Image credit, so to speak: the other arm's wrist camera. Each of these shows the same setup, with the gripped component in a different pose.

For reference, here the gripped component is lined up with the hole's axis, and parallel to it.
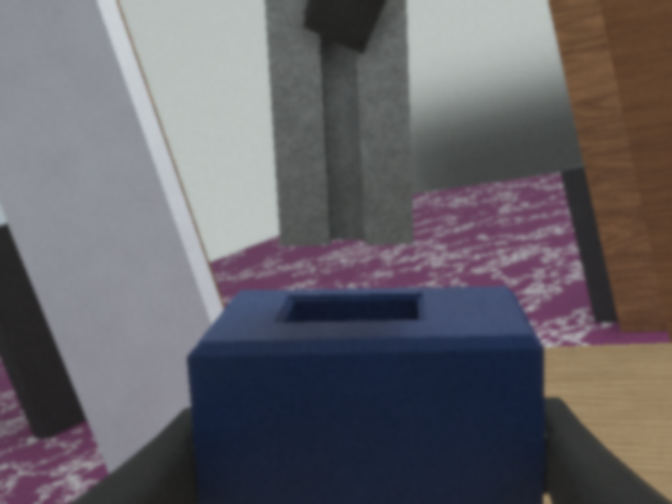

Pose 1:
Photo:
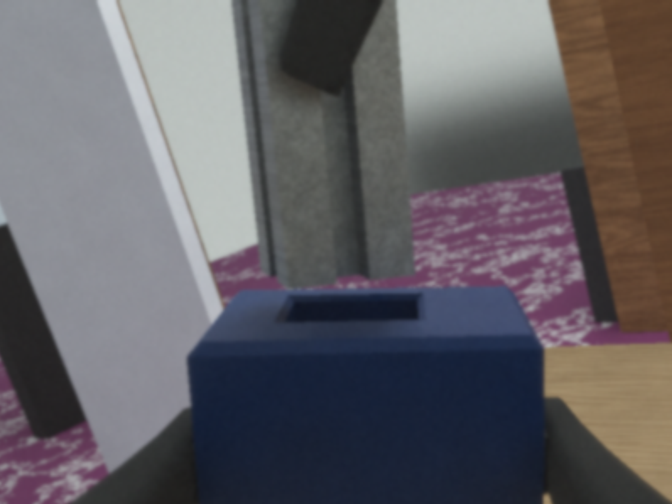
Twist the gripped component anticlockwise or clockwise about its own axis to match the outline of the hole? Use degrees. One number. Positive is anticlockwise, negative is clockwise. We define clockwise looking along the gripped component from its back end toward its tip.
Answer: -19
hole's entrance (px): (353, 306)
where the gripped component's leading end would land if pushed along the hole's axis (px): (337, 307)

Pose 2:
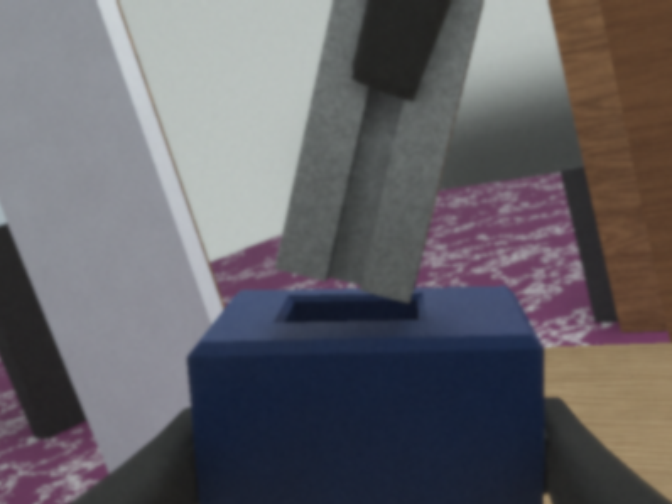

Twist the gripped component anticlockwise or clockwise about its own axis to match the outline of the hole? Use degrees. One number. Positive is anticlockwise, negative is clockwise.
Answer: 4
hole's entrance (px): (353, 306)
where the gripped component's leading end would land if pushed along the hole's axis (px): (351, 315)

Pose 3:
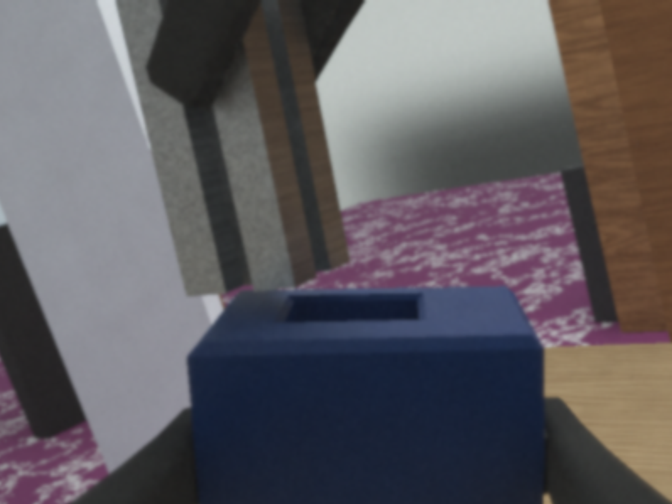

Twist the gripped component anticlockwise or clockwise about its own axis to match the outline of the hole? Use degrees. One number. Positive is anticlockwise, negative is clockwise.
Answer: 23
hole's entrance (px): (353, 306)
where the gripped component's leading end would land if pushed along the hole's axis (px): (272, 299)

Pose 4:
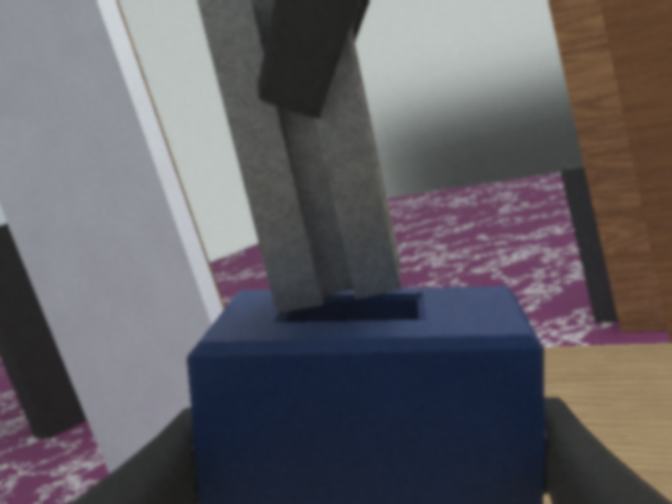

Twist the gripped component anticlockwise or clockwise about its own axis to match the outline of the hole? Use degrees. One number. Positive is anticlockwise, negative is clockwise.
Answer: 0
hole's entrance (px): (353, 306)
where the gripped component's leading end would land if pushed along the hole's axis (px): (342, 300)

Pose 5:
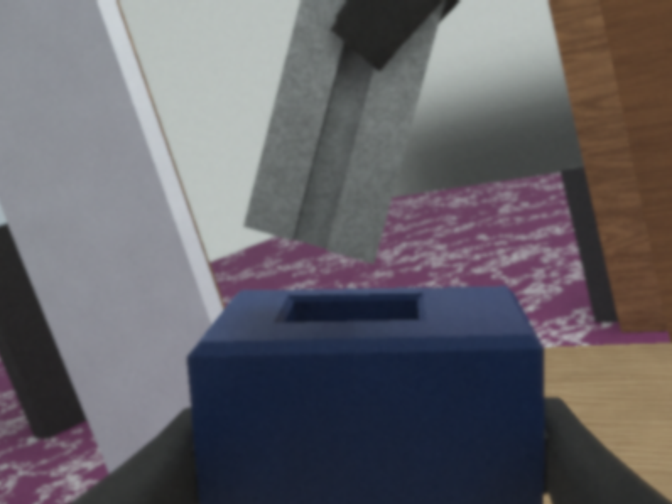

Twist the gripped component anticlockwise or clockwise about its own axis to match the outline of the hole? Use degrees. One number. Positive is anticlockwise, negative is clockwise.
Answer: -1
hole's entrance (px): (353, 306)
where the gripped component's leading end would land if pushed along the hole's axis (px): (316, 307)
